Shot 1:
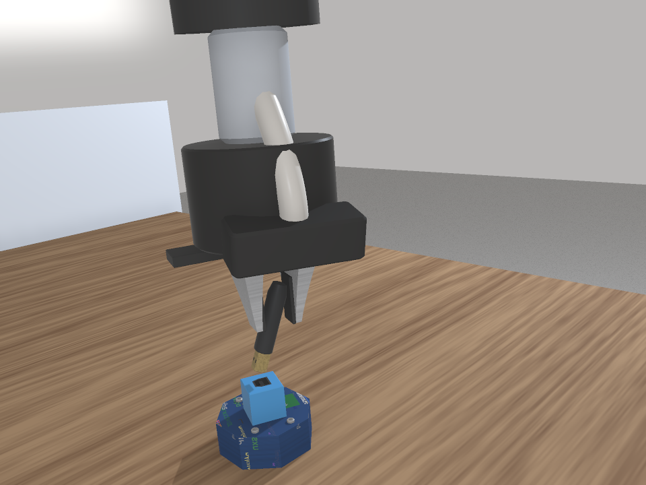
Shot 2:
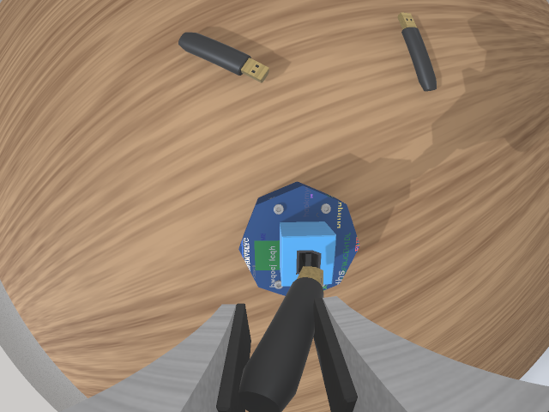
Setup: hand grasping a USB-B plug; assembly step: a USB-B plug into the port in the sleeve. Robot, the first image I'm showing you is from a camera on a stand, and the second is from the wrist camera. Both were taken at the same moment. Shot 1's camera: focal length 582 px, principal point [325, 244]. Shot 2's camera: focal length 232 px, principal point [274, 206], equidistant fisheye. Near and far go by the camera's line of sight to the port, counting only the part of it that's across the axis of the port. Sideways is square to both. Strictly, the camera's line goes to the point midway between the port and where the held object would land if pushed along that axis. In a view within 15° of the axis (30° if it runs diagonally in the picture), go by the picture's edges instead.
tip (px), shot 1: [258, 369]
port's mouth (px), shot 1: [261, 382]
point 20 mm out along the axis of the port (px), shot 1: [258, 351]
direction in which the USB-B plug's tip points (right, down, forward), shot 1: [-0.25, 0.96, 0.15]
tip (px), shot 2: [313, 276]
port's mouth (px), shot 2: [308, 262]
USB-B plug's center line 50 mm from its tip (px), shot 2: [265, 391]
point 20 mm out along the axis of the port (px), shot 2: [318, 289]
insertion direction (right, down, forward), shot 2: [-0.02, -0.19, 0.98]
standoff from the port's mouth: 7.5 mm
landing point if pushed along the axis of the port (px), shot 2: [309, 267]
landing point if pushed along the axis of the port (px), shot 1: [259, 380]

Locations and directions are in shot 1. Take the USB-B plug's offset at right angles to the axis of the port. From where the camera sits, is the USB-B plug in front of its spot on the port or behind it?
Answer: behind

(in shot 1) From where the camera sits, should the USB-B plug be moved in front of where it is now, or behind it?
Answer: in front

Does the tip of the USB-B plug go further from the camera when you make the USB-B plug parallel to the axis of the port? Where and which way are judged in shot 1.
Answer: yes

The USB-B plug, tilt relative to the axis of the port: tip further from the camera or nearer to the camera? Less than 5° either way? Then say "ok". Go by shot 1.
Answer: ok

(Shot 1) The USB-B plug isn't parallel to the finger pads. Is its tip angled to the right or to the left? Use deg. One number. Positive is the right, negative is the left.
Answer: -19

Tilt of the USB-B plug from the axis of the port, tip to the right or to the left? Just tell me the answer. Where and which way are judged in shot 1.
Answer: left

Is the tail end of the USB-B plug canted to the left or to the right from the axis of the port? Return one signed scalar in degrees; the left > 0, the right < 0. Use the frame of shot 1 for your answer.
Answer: -19
